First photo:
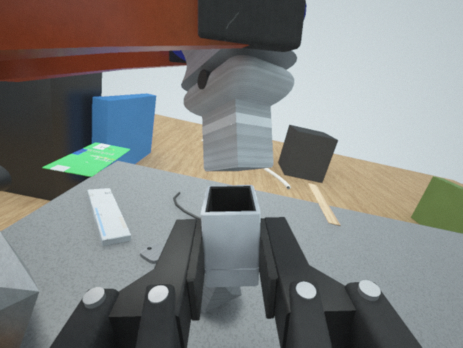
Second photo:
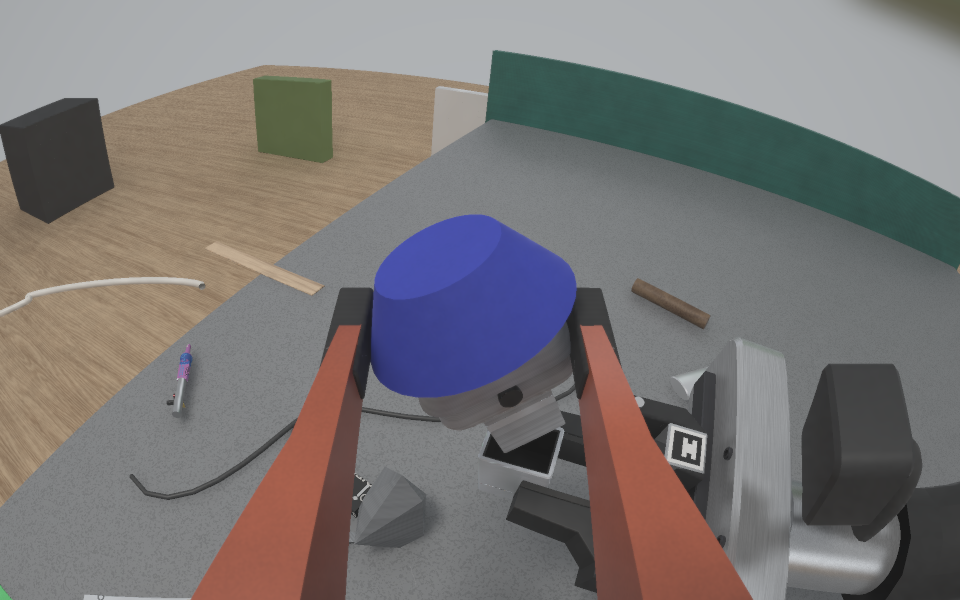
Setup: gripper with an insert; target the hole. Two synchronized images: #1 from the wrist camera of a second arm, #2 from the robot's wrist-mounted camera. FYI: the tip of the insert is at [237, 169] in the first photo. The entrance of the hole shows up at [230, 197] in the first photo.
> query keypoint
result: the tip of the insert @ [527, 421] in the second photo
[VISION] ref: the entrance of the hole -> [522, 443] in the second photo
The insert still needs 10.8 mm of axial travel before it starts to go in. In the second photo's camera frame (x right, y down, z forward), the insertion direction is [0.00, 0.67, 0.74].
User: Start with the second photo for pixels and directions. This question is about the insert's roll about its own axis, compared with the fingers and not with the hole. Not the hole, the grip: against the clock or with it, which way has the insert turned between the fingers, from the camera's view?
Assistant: against
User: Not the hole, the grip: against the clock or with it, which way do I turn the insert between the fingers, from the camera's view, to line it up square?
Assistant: with
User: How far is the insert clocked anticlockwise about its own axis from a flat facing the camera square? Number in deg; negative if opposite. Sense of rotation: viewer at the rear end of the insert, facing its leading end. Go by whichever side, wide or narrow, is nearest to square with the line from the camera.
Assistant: -3
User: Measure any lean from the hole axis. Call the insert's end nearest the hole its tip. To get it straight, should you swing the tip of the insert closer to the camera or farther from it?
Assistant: farther
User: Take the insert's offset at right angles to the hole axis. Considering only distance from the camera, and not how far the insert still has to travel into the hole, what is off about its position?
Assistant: It is too far from the camera
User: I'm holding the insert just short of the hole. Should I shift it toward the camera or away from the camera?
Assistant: I should shift it toward the camera.
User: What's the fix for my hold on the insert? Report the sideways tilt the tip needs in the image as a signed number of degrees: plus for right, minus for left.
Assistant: -22°
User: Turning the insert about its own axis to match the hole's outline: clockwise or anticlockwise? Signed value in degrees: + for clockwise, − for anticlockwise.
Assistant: 36
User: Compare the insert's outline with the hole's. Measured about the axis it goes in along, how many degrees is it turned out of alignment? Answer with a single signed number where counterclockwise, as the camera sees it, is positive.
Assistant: +36 degrees
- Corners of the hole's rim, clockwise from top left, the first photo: [211, 187], [249, 186], [254, 210], [206, 211]
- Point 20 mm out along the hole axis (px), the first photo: [229, 144]
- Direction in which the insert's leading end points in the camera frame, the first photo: [0.04, 1.00, -0.04]
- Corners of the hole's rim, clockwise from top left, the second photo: [498, 415], [558, 431], [546, 472], [484, 454]
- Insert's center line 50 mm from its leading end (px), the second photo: [468, 313]
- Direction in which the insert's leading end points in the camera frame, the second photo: [0.36, 0.70, 0.62]
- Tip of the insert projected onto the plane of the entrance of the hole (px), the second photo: [524, 436]
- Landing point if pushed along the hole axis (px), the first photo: [237, 197]
